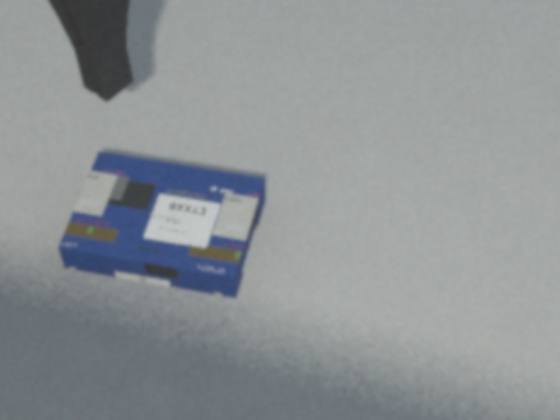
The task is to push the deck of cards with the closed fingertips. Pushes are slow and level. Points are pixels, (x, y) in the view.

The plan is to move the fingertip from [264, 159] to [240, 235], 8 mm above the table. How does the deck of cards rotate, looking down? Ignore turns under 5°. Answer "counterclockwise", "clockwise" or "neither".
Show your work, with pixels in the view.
In the view, it goes mostly down.
The center of mass is at [165, 222].
The push's line passes right of the center of mass.
Pushing down, right of the center of mass, turns it clockwise.
Answer: clockwise
